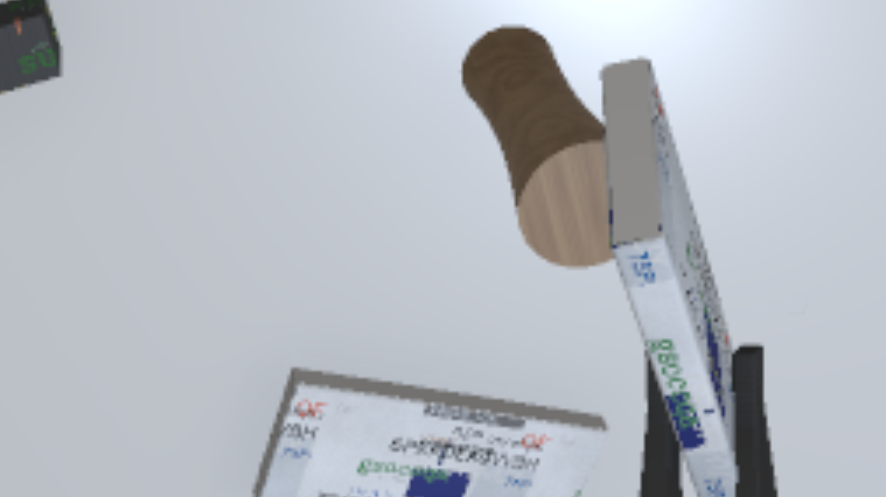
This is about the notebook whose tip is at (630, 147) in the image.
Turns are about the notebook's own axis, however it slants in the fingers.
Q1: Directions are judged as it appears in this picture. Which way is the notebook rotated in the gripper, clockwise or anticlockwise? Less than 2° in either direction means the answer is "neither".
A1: anticlockwise
